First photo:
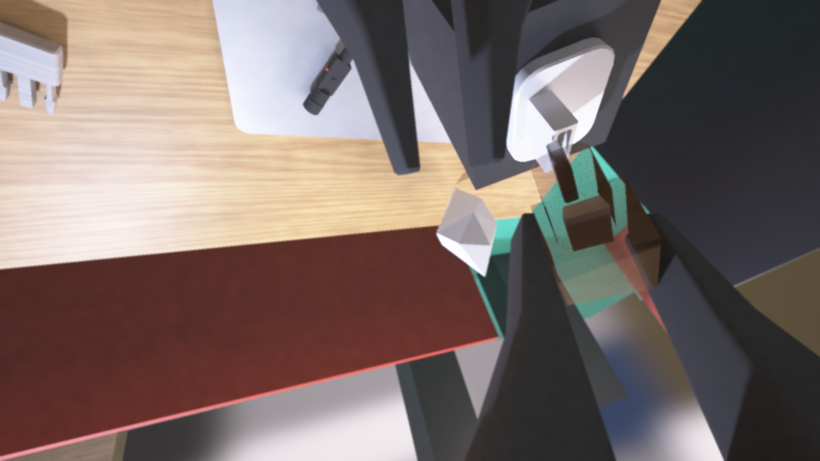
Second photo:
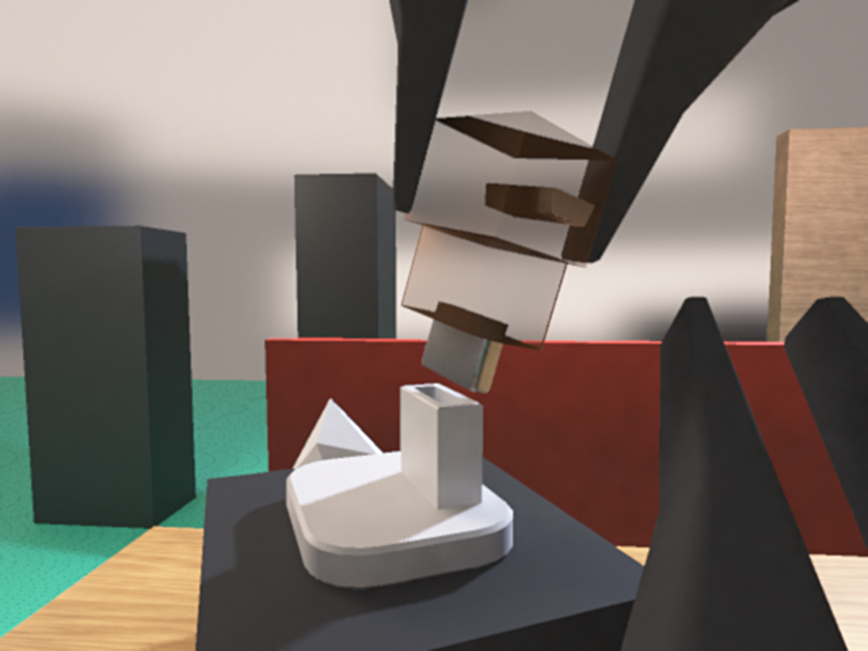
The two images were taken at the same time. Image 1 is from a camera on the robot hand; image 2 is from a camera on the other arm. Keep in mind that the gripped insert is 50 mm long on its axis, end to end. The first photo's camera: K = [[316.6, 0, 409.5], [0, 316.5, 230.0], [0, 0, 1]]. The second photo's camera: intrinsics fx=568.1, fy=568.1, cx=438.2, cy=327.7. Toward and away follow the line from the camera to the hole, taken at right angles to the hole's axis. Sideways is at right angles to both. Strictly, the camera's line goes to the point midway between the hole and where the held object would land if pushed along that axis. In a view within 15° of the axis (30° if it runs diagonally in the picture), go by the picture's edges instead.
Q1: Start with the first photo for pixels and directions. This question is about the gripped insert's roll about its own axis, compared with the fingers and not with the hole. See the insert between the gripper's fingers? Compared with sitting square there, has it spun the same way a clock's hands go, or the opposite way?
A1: It has spun the opposite way to a clock's hands, by 31°.
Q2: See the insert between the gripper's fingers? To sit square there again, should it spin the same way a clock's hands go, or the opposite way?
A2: It should spin the same way as a clock's hands, by 31°.
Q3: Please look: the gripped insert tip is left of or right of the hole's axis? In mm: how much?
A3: Left, 3.0 mm
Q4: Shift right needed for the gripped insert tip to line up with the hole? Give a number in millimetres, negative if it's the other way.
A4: +3.0
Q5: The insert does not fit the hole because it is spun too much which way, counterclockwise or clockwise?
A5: counterclockwise
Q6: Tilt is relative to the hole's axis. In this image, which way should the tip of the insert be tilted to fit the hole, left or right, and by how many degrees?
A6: Left, 9 degrees
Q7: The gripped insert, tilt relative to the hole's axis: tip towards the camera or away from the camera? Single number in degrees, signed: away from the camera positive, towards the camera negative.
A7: +13
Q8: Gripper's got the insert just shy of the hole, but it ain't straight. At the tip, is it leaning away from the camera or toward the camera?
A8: Away
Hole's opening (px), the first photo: (561,149)
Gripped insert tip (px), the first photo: (556,159)
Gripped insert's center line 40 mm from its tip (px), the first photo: (593,247)
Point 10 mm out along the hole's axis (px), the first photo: (575,168)
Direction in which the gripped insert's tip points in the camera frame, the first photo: [0.00, -0.80, 0.60]
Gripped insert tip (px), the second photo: (453,377)
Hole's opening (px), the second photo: (438,394)
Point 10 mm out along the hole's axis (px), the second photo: (438,345)
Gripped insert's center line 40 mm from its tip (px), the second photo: (507,188)
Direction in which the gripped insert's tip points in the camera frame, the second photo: [-0.27, 0.96, 0.11]
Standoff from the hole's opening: 3.2 mm
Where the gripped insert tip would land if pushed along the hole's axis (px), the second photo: (453,392)
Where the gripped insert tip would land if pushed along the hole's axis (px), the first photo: (552,153)
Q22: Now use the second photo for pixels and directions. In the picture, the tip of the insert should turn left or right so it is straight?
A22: right
